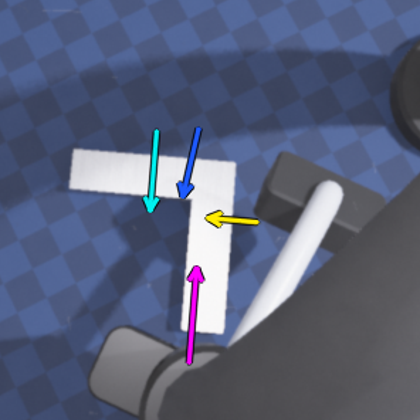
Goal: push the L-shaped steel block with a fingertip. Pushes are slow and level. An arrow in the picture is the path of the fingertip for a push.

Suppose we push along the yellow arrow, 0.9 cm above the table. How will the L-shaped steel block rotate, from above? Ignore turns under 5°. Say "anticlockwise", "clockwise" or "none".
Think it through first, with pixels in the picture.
The push goes from (256, 222) to (208, 218).
In the picture, it goes mostly left.
The center of mass is at (176, 216).
The push's line passes through the center of mass.
Pushing left, through the center of mass, slides it with almost no turn.
Answer: none
